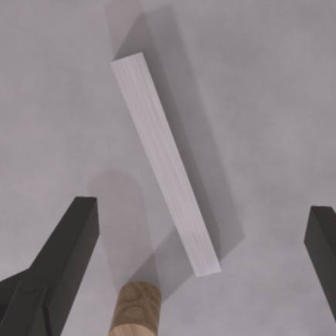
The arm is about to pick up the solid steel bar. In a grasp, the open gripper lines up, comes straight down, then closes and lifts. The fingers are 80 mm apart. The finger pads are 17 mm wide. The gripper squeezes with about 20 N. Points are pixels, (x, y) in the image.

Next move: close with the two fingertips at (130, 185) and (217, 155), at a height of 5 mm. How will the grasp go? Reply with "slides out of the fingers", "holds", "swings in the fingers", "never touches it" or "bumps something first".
holds
